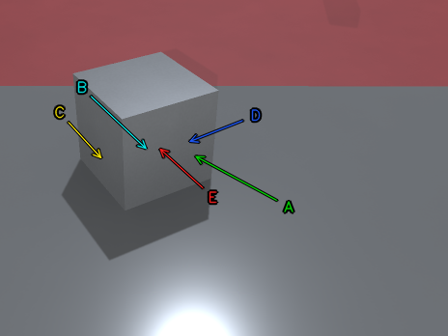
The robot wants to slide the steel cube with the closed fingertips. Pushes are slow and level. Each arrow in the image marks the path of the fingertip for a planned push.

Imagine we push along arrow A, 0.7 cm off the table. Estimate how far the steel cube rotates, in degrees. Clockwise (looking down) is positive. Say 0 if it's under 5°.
-22
